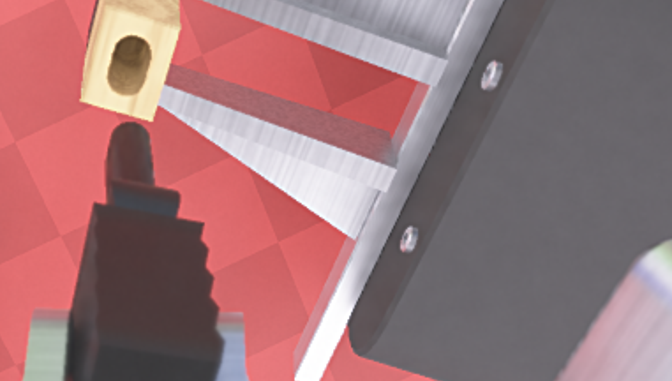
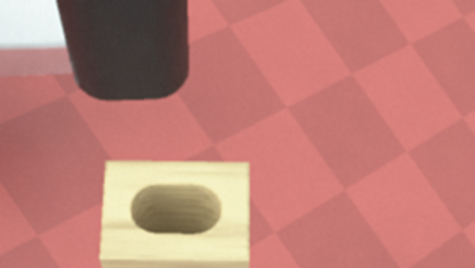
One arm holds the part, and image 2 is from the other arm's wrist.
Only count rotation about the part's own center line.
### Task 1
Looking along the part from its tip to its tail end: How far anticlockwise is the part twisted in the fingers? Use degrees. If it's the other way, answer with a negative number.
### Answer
13
